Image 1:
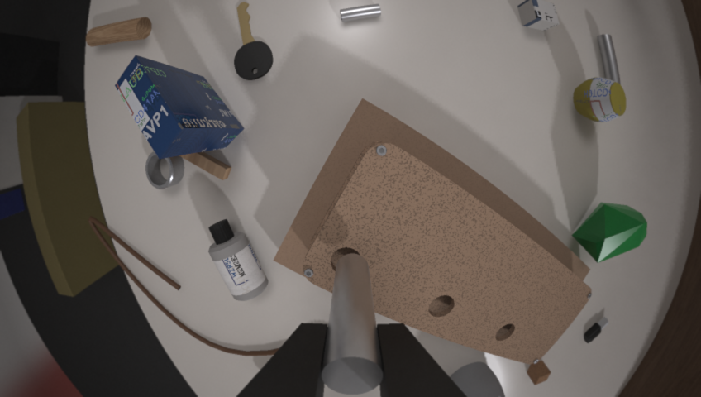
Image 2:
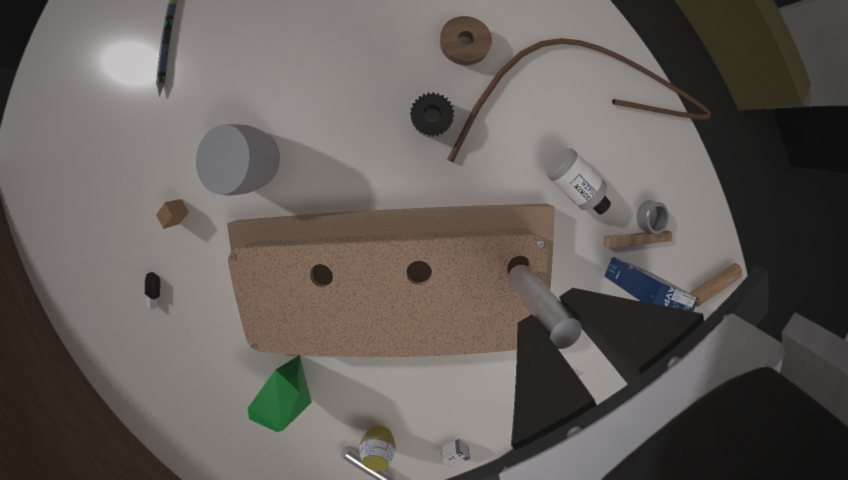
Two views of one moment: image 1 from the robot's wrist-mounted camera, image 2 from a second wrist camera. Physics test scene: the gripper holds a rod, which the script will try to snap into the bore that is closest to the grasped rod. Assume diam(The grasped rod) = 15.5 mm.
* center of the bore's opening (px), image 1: (346, 261)
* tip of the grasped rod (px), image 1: (352, 268)
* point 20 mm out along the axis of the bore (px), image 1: (345, 282)
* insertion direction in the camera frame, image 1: [0.00, -0.24, 0.97]
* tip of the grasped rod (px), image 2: (520, 276)
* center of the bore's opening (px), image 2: (519, 267)
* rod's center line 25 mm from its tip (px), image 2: (533, 293)
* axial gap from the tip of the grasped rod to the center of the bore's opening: 9 mm
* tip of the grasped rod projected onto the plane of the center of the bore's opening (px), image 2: (516, 271)
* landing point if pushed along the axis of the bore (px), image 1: (352, 259)
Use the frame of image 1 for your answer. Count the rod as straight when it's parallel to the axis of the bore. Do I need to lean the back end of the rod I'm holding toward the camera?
No.
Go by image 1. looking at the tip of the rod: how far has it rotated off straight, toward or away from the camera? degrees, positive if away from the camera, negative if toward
+4°
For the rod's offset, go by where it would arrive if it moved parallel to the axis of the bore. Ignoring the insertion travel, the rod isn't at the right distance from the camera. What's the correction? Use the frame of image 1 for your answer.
Move it farther from the camera.
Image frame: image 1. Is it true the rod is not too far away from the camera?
Yes
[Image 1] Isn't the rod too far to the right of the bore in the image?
Yes
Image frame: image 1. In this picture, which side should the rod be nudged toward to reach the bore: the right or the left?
It should be nudged toward the left.
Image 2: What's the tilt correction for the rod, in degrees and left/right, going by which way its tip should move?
2° right
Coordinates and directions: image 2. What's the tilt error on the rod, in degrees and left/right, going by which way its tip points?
2° left
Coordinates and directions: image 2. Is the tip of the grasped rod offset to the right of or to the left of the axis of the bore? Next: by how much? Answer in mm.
2 mm left
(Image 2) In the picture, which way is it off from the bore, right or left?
left
